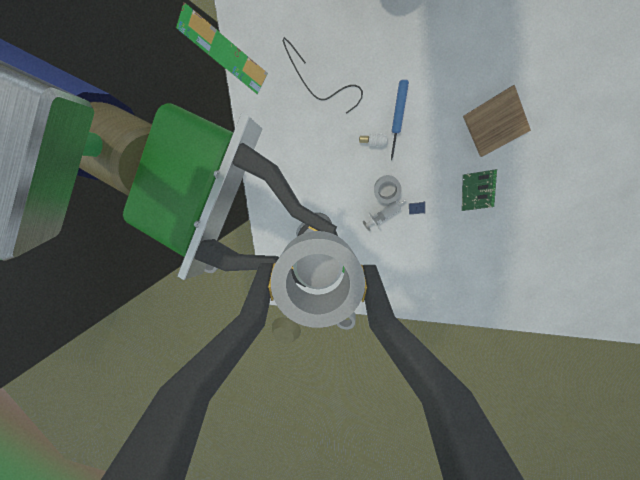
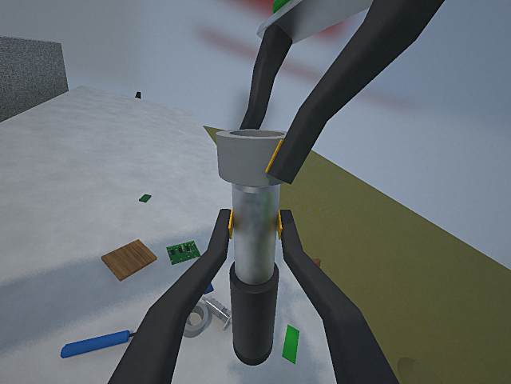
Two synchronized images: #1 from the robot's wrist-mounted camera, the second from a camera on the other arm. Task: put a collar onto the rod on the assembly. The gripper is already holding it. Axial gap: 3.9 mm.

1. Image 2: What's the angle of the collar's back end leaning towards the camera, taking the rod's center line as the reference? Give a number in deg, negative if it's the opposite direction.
0.0
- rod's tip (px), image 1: (318, 267)
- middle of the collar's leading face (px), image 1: (317, 269)
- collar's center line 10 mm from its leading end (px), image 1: (317, 276)
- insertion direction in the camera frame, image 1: [-0.01, -0.20, 0.98]
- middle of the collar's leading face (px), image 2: (256, 172)
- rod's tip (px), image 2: (256, 179)
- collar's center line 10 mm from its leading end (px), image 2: (256, 153)
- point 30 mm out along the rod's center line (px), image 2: (257, 118)
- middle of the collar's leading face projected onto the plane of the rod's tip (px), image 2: (256, 179)
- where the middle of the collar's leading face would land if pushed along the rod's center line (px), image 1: (317, 267)
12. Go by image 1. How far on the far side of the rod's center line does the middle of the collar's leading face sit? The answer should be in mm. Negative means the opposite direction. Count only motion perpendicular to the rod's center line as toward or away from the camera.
-0.1
